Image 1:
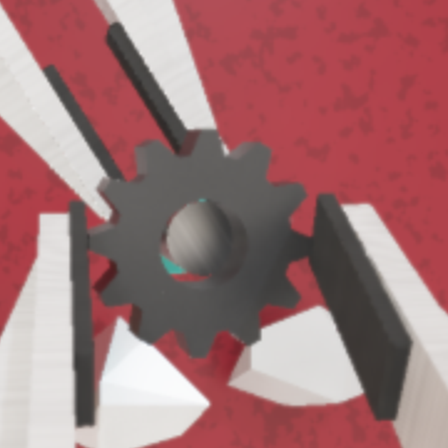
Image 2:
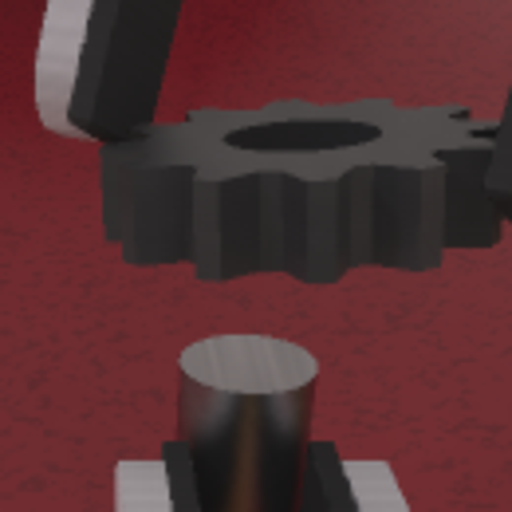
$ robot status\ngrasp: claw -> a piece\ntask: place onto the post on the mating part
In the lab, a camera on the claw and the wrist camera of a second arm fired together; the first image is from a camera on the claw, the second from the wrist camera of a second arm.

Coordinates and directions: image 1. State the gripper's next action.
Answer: Tilt the piece's tail end 7° left and 3° up in the image, pivoting on its leading end. Move the piece 0.38 cm right. Then slide it straight on.
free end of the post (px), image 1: [204, 238]
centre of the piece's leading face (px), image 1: [190, 239]
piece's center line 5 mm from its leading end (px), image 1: [200, 243]
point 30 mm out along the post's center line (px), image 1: [239, 250]
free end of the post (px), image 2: [248, 362]
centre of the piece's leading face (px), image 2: [301, 227]
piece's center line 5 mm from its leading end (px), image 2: [301, 163]
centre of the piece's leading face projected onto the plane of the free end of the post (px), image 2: [287, 375]
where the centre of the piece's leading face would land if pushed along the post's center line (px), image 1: [180, 235]
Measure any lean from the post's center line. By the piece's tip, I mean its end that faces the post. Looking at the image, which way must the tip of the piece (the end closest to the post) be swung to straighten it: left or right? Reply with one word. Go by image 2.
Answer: left
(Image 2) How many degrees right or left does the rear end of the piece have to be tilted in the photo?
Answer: 5° right.
